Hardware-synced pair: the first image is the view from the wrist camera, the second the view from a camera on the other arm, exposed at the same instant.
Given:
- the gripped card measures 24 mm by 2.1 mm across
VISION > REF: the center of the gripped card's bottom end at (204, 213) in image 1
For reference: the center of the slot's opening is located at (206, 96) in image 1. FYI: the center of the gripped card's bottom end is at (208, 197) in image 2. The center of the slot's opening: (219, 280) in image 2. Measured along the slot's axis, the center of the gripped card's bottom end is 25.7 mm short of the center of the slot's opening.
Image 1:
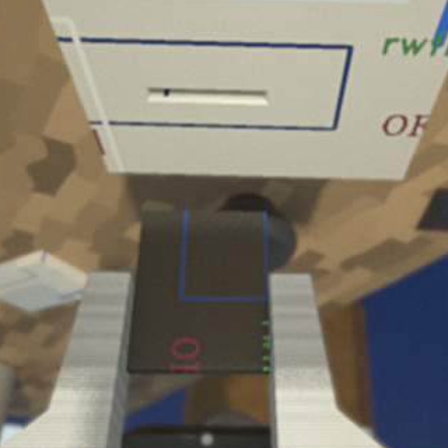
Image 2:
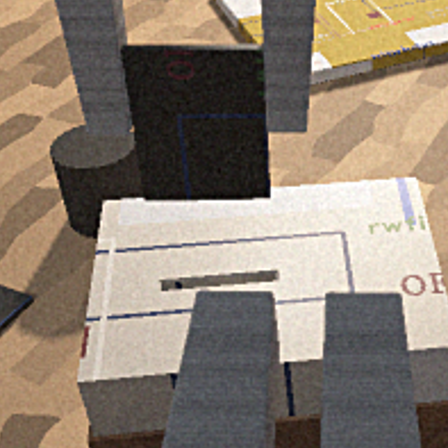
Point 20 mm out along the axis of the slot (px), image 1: (199, 172)
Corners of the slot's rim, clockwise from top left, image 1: (147, 89), (265, 92), (265, 102), (149, 99)
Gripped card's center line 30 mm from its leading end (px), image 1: (199, 361)
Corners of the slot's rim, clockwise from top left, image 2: (161, 281), (276, 271), (276, 279), (160, 289)
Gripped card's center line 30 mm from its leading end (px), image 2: (193, 56)
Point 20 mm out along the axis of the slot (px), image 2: (207, 205)
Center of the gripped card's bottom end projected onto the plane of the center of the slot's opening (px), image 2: (223, 296)
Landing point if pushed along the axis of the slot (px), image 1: (213, 115)
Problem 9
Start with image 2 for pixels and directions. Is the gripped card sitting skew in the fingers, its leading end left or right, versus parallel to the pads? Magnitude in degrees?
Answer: 0 deg
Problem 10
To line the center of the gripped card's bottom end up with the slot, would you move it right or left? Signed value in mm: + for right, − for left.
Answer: 0
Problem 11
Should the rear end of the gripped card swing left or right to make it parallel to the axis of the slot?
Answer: Left
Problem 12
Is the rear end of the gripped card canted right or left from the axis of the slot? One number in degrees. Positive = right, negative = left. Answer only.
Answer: 2
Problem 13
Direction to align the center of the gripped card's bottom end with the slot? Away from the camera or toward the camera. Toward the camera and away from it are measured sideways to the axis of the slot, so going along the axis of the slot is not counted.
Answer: Away
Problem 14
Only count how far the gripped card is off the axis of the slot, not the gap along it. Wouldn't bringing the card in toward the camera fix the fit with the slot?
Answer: No
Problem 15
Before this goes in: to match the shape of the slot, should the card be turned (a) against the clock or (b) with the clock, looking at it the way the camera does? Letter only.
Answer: a
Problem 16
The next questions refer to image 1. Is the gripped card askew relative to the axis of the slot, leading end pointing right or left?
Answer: Left
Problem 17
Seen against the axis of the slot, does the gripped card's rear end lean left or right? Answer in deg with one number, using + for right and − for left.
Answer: 2
